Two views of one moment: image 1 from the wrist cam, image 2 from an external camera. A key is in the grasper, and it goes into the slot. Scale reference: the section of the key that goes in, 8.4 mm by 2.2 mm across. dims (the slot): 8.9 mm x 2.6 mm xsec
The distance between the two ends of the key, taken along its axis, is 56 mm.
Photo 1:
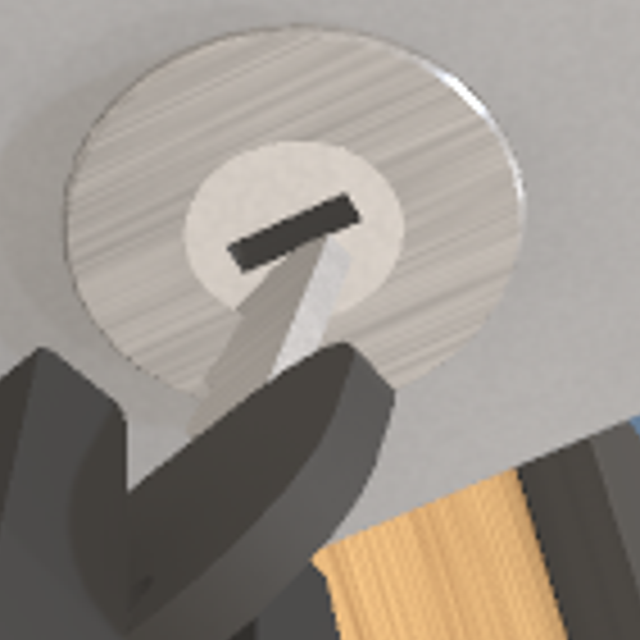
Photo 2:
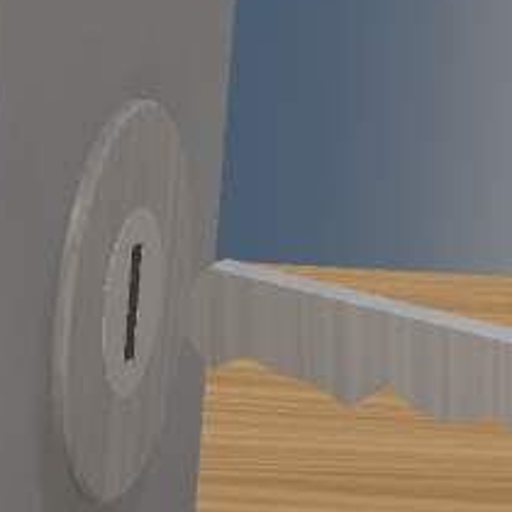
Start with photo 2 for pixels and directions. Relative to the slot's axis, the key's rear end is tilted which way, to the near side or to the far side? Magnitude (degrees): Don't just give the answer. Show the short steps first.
If it were straight, the key would be seen about 74° from end-on
It's seen about 56° from end-on
Its rear end leans 74 - 56 = 18° to the near side, so its tip points to the far side
Final answer: Near side, 18°
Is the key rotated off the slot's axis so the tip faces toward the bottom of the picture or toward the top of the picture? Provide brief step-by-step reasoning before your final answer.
Tip at [185, 307]
20 mm back along its center line: [418, 367]
If it were straight, that would be at [455, 341]
The difference has a component of 30.5 px toward the bottom of the picture
At about 14.03 px/mm, that's 30.5 / 14.03 = 2.2 mm
Its rear end leans asin(2.2 / 20) = 6° that way, so its tip points toward the top of the picture
Final answer: Up
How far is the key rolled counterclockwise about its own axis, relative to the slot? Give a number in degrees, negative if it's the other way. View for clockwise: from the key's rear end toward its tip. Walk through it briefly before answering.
Across its tip, its midline runs from [185, 291] to [186, 322]
Matched to the slot, that would run from [188, 290] to [183, 323]
So it's rolled about 16° counterclockwise
Final answer: 16
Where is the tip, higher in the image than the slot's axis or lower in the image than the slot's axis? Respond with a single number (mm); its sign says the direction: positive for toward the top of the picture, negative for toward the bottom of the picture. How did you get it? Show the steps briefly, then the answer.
Tip at [185, 307], slot at [132, 302]
Gap along the axis ≈ 4.1 mm
Pushed straight in, it lands at [132, 300]
Its miss has a component of 1.8 px toward the top of the picture
Scale that way ≈ 13.35 px/mm
Offset = 1.8 / 13.35 = 0.1 mm
Final answer: 0.1
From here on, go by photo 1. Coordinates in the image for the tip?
[299, 268]
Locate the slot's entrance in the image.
[293, 233]
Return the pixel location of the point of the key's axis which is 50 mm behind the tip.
[146, 623]
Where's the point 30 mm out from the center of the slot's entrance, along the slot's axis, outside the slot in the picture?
[320, 535]
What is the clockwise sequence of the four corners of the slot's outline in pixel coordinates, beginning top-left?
[225, 245], [345, 191], [363, 220], [243, 274]
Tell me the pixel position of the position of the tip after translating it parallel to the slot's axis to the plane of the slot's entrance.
[295, 232]
